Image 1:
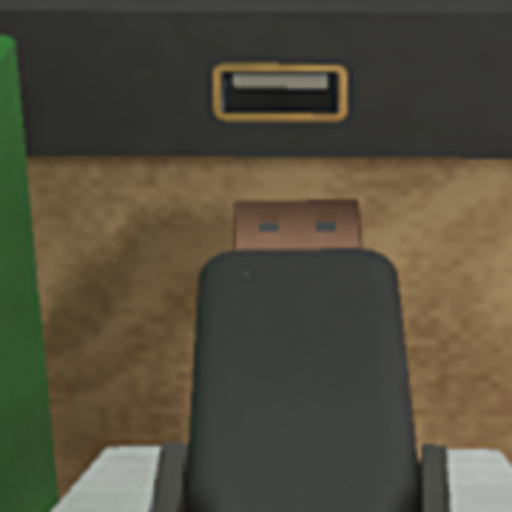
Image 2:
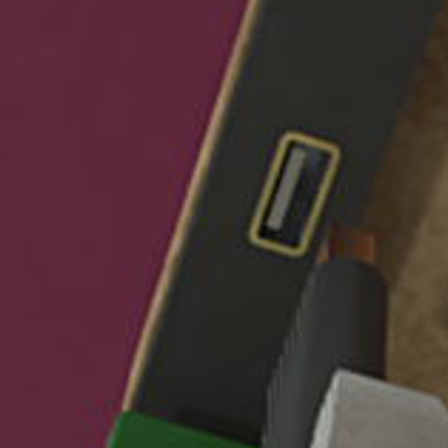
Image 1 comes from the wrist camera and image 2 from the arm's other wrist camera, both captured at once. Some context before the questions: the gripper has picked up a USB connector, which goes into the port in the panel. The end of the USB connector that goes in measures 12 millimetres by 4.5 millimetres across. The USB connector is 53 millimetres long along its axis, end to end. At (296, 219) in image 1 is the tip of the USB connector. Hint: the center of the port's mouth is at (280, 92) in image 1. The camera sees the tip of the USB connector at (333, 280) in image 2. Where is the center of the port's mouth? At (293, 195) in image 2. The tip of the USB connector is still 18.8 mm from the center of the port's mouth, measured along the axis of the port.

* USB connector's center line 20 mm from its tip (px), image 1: (299, 327)
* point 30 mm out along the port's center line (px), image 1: (267, 232)
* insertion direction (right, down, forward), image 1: [0.01, -0.55, 0.83]
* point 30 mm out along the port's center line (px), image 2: (271, 346)
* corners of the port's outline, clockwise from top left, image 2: (289, 137), (334, 152), (298, 250), (254, 237)
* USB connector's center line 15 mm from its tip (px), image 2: (326, 357)
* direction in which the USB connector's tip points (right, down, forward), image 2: [0.03, -0.54, 0.84]
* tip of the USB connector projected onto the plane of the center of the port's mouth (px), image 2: (342, 190)
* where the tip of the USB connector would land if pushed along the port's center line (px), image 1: (302, 133)

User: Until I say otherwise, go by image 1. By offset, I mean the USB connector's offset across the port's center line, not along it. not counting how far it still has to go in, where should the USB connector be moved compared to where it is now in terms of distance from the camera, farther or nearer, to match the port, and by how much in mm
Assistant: nearer, 4.4 mm

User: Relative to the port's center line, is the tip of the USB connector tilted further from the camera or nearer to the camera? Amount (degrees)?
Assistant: 0 degrees

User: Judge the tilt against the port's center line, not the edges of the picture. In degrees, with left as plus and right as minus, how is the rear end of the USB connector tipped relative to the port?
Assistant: -2°
